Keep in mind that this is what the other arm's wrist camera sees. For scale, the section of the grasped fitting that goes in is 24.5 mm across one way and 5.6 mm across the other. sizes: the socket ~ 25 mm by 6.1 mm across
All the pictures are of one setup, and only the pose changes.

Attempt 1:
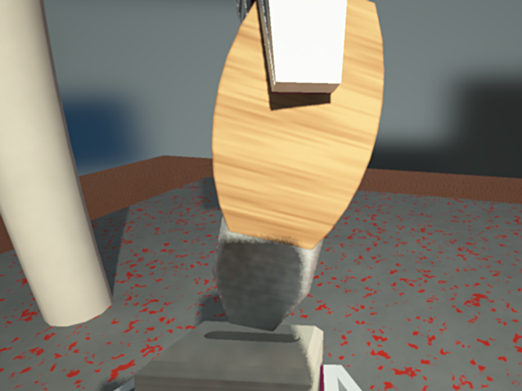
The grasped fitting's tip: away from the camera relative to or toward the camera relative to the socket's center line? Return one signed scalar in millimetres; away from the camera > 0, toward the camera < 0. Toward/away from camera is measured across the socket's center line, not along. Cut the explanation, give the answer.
0
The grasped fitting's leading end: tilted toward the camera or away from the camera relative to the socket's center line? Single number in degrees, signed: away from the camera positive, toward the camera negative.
11
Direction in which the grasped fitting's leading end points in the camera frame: [-0.25, 0.94, 0.23]
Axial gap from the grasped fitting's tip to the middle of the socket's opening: 3 mm

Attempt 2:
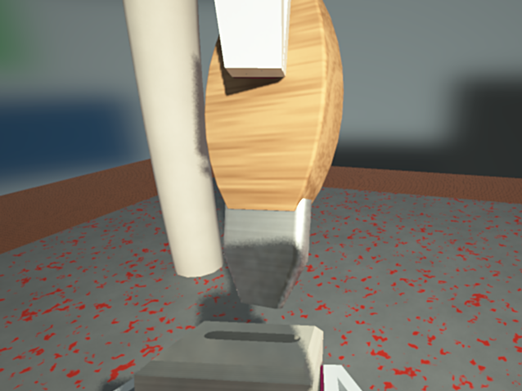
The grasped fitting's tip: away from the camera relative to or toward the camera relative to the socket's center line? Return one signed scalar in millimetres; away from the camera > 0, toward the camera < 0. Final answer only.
-1
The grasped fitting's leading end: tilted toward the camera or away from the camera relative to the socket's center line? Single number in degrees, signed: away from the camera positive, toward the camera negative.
-2
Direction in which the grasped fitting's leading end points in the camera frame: [-0.06, 1.00, 0.04]
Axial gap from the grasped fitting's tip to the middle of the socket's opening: 9 mm

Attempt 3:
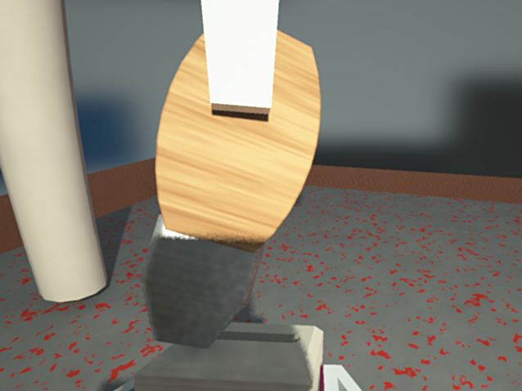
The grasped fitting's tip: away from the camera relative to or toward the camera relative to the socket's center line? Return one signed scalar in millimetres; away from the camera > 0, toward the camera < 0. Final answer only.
-6
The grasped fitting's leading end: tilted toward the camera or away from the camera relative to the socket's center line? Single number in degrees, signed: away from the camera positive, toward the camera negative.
-5
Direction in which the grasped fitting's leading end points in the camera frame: [-0.26, 0.96, -0.09]
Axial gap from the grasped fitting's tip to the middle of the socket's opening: 2 mm

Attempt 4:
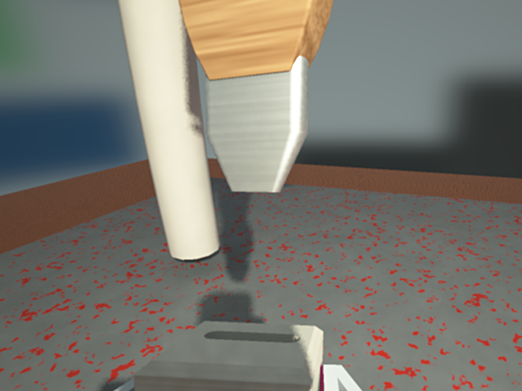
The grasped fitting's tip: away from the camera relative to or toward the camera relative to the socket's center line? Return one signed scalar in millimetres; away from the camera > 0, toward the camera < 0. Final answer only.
-8
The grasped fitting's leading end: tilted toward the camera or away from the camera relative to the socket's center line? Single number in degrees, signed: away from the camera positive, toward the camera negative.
2
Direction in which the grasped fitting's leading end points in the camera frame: [-0.03, 0.99, 0.13]
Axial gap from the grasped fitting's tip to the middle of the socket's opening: 37 mm

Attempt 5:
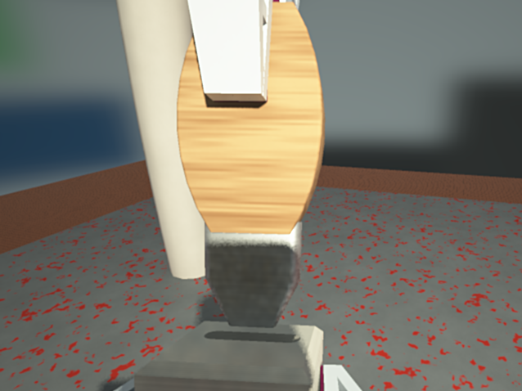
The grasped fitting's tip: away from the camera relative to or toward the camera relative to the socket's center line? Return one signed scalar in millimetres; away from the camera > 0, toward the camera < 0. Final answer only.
0
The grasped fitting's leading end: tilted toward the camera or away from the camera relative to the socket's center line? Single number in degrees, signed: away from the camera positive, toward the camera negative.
0
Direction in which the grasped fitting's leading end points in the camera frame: [-0.03, 1.00, 0.09]
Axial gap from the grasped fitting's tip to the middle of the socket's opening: 3 mm

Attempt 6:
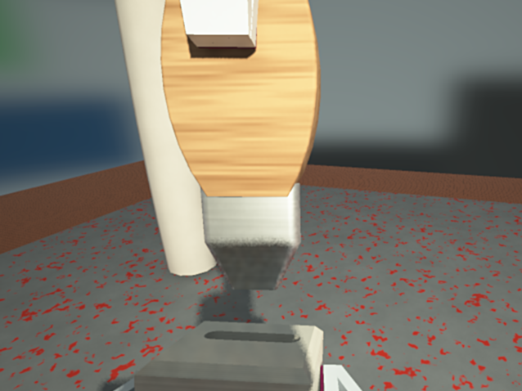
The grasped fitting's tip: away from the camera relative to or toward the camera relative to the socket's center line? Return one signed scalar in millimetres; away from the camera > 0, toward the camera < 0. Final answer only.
2
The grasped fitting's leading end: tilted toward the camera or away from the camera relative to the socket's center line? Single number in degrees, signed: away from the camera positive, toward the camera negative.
7
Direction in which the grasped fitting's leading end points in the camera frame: [0.00, 0.98, 0.21]
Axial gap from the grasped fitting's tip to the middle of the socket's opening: 12 mm

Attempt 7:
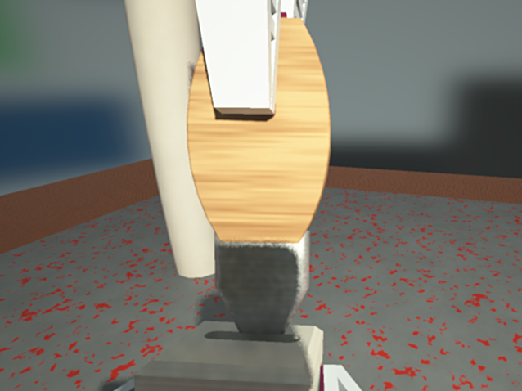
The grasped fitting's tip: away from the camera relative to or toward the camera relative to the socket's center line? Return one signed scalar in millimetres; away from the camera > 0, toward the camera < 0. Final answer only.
1
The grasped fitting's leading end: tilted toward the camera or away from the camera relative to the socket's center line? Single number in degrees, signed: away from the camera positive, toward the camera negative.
0
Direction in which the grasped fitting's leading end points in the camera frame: [-0.02, 1.00, 0.09]
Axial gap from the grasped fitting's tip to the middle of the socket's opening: 1 mm

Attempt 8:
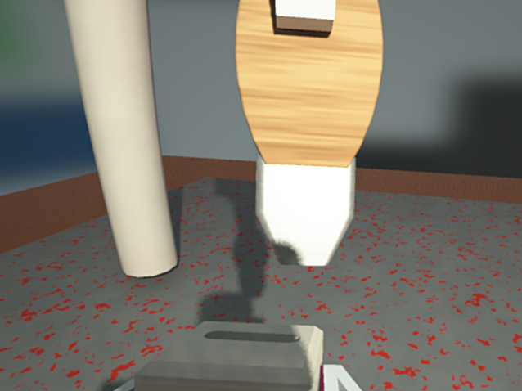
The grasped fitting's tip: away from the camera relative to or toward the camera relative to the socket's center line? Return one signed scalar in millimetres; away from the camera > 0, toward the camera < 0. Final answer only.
-3
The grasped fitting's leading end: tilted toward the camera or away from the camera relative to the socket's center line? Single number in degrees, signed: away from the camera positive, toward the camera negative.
-3
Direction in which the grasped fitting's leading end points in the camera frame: [-0.03, 1.00, 0.04]
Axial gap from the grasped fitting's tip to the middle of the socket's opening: 19 mm
